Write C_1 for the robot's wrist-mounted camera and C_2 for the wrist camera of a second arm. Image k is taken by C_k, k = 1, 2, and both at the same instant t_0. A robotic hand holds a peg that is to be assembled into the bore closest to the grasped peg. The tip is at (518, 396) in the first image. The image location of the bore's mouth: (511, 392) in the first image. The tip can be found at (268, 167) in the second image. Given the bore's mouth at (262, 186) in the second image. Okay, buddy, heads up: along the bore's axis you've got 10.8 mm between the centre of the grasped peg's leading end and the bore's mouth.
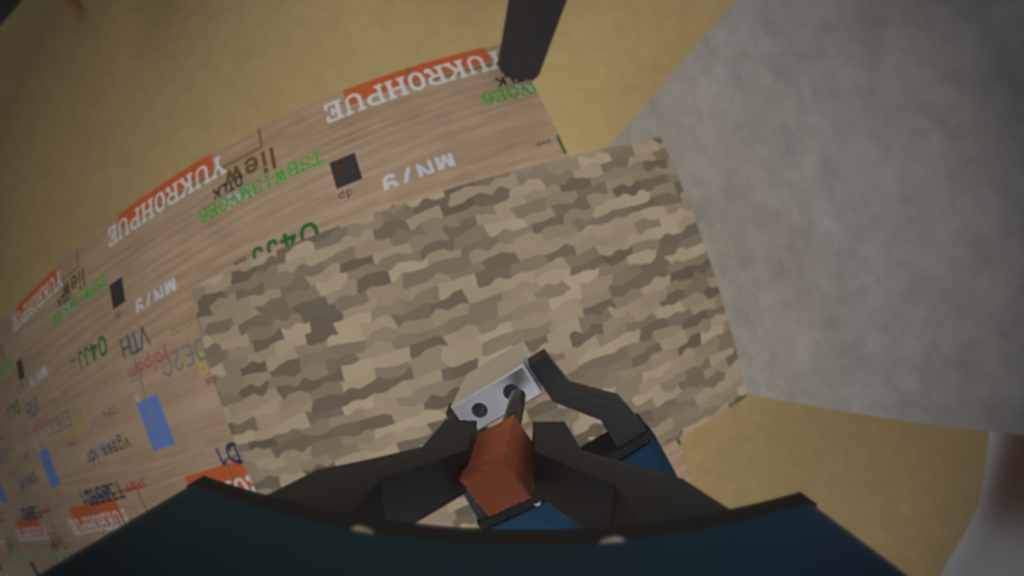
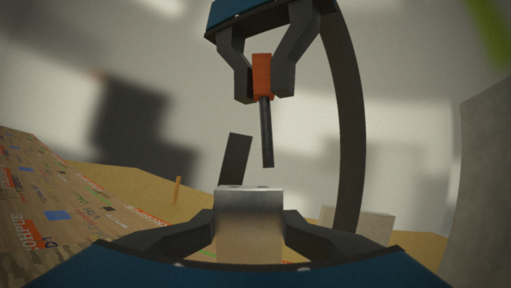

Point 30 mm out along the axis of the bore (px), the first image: (508, 418)
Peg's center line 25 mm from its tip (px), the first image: (512, 420)
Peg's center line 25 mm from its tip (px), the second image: (266, 124)
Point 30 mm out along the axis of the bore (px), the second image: (262, 134)
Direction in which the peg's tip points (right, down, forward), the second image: [0.05, 0.99, -0.12]
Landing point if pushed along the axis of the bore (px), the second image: (268, 186)
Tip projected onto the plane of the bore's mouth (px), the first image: (518, 388)

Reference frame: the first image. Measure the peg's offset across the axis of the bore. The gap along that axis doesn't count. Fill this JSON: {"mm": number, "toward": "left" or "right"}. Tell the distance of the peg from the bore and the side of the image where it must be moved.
{"mm": 3.0, "toward": "left"}

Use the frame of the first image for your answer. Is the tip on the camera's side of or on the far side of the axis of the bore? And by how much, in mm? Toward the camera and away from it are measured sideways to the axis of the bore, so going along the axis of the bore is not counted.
1.7 mm to the camera's side

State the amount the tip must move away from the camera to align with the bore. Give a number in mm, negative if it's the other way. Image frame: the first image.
1.7

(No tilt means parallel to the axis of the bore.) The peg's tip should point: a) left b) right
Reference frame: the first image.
a

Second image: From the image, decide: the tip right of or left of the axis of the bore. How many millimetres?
3.4 mm right

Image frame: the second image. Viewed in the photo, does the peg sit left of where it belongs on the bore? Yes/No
No

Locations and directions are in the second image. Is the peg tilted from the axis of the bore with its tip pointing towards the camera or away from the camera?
Towards

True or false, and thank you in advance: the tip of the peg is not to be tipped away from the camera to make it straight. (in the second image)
False
